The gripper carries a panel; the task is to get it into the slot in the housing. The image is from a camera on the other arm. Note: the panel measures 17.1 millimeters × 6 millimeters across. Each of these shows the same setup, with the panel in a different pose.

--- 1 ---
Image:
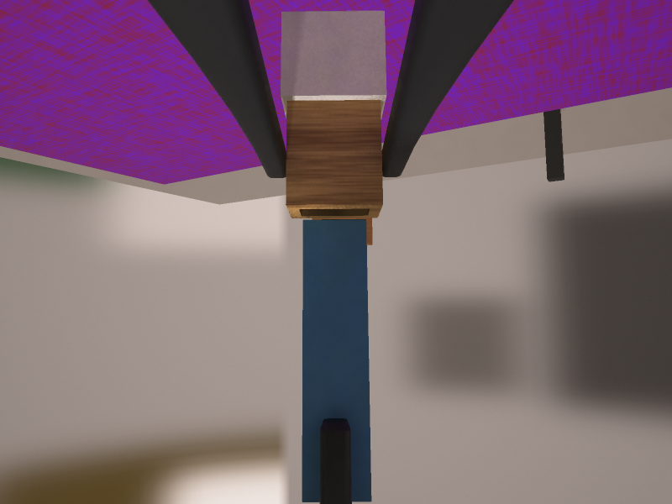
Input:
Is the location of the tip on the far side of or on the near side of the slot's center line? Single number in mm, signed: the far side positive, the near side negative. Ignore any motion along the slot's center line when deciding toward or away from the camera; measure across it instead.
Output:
0.0

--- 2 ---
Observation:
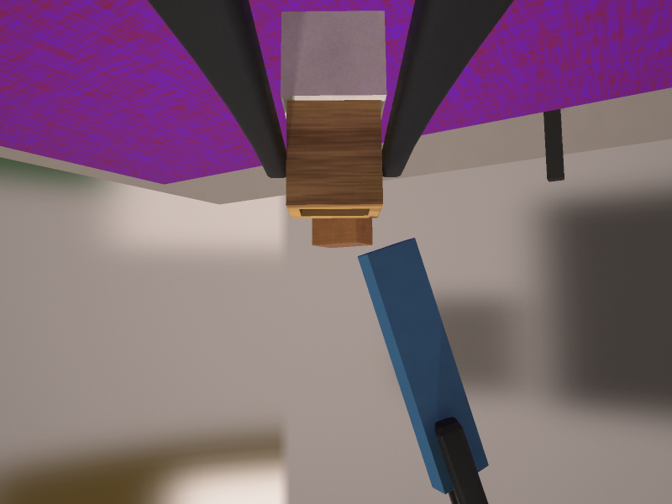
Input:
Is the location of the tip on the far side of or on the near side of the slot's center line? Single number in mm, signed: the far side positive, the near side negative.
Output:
10.1

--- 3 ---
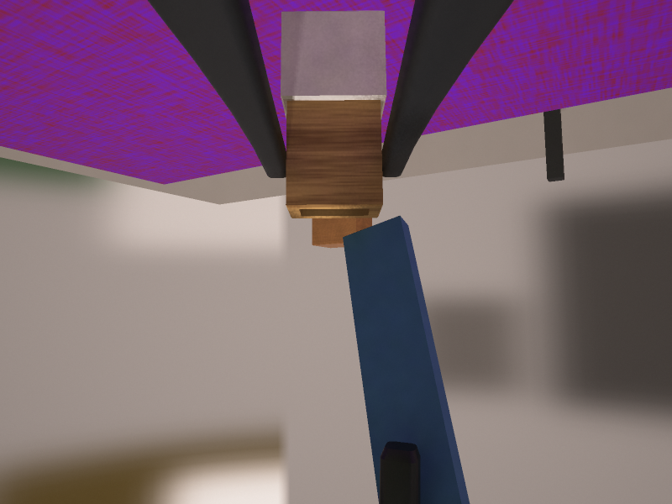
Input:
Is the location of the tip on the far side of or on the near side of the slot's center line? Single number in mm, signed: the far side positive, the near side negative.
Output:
-0.4

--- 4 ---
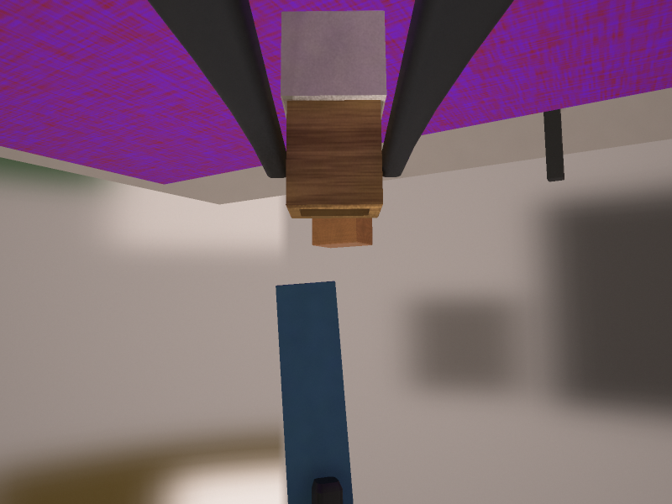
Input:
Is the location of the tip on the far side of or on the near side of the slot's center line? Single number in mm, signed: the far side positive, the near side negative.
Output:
10.7

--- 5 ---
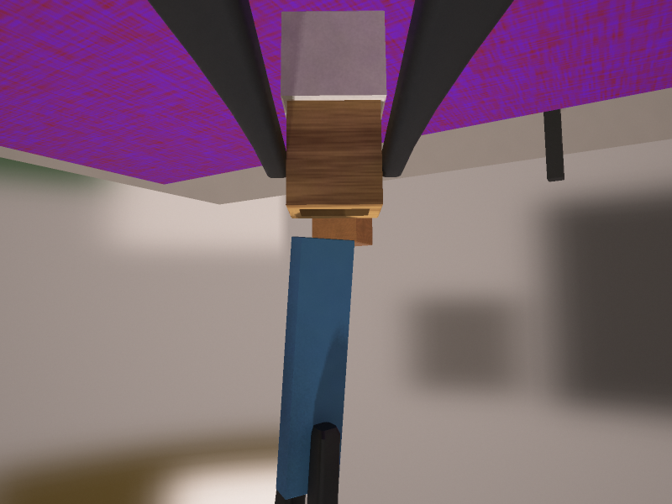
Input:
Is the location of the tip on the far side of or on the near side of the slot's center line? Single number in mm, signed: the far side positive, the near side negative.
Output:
3.3

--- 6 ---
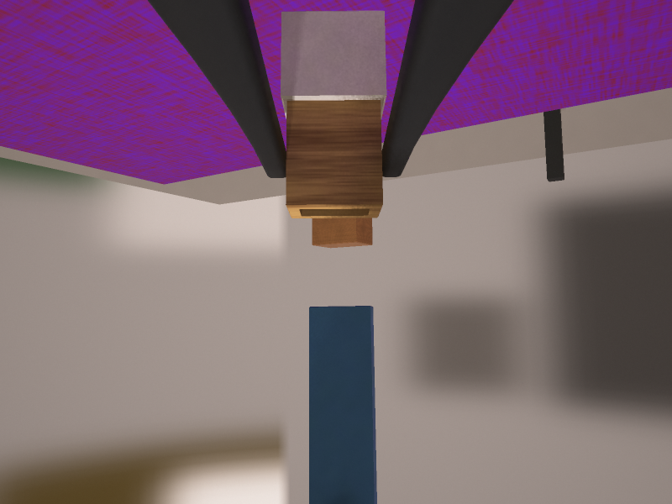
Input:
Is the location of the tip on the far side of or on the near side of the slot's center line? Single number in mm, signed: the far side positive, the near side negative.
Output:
5.5

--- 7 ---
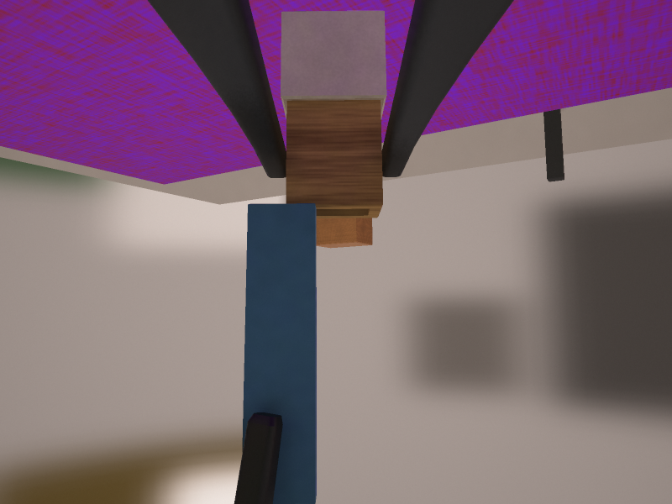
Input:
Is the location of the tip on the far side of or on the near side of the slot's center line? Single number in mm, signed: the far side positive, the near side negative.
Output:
-7.0

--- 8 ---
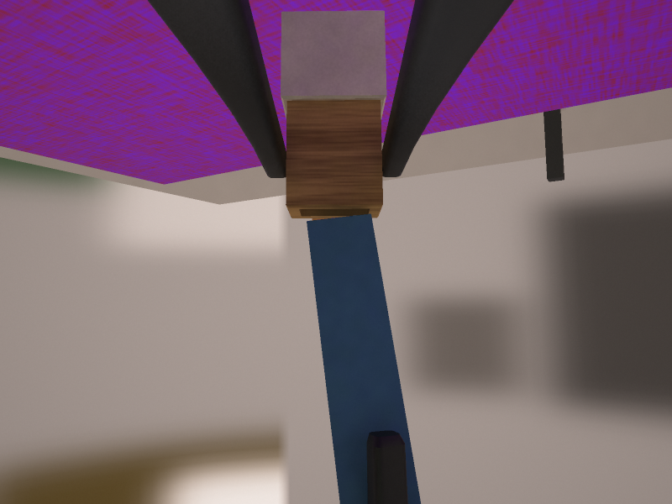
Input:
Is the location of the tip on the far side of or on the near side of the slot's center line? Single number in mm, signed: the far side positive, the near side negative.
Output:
-3.3
